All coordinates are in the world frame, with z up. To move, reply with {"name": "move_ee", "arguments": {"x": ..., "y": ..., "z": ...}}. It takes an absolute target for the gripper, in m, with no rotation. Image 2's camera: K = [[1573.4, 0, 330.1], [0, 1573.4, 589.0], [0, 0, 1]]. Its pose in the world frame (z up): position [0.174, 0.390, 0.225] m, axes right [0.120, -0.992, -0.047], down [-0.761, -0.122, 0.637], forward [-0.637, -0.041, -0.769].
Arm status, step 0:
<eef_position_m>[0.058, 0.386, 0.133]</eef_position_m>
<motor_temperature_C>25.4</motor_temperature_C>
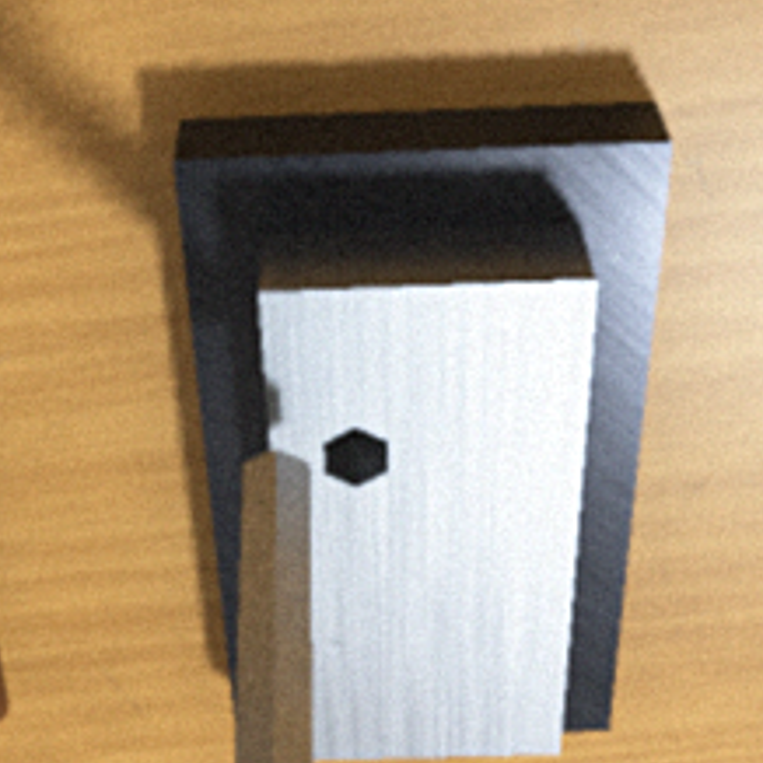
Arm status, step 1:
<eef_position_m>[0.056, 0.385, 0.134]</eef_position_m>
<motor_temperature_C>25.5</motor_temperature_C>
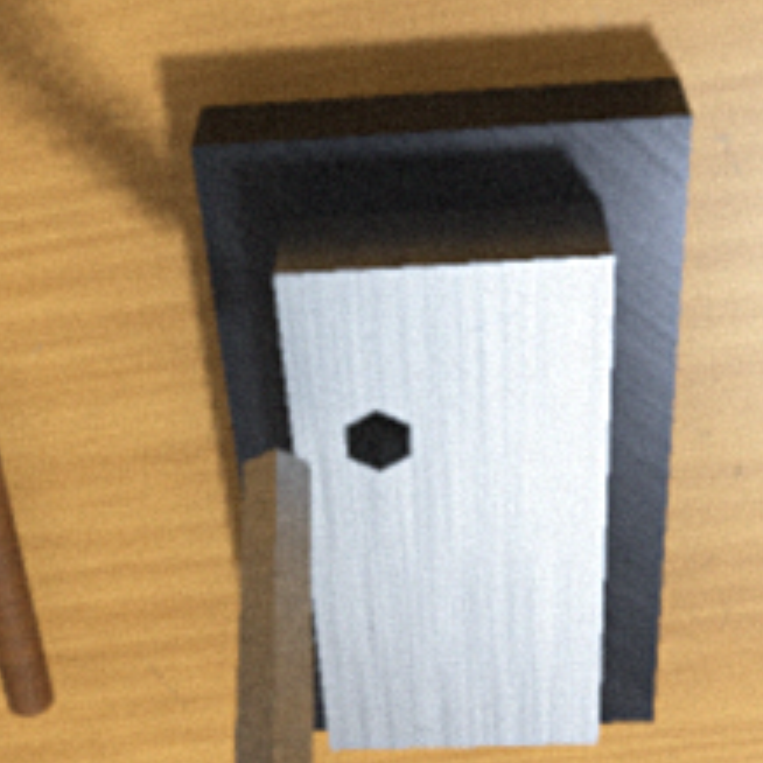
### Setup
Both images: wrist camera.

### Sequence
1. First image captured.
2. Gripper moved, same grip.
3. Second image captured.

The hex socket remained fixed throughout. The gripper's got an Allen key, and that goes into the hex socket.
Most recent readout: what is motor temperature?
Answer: 25.5 C
